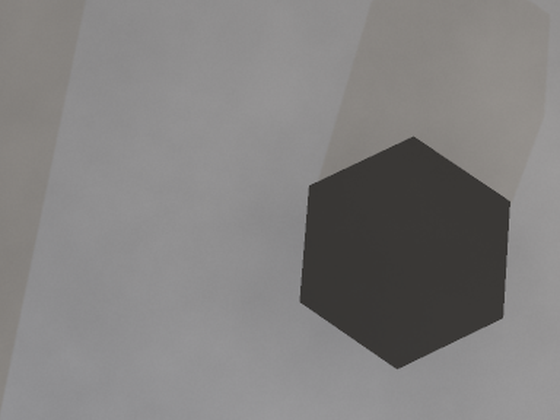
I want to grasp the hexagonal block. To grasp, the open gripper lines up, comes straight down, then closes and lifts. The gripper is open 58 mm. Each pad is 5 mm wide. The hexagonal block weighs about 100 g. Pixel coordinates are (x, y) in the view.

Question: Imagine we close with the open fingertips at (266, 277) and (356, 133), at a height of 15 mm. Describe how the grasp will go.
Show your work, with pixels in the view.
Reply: Way in: clear.
The fingers overlap it by 20 mm from their tips.
They meet a corner or a slope.
That's too steep for friction to hold.
Answer: It slips out as the fingers close.
